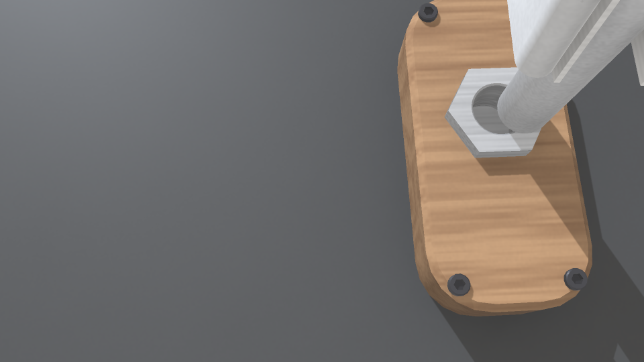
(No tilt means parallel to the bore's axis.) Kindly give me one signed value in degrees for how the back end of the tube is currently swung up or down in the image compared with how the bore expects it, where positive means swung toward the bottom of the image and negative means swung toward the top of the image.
+4°
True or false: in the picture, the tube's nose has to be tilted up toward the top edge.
False
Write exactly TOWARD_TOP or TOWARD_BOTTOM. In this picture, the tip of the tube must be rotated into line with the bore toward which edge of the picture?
TOWARD_BOTTOM
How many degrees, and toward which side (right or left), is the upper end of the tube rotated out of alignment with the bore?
4° to the left
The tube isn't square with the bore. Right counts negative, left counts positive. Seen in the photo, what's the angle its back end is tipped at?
4°
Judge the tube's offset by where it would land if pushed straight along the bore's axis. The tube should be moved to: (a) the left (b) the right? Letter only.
a
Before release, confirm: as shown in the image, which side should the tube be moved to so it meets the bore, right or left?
Left
